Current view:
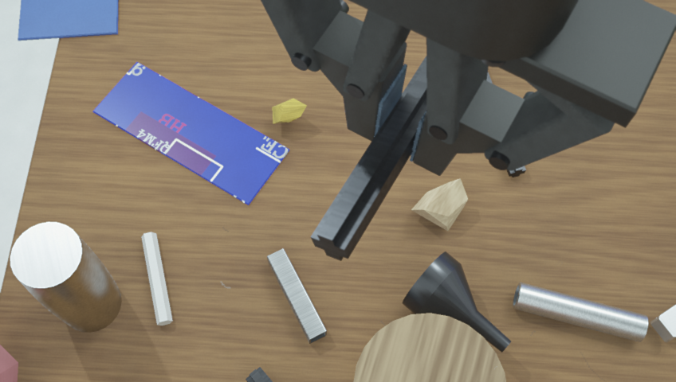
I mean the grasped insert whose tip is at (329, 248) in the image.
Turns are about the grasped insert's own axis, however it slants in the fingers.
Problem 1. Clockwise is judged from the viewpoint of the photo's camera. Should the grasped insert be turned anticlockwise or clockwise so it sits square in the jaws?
Clockwise
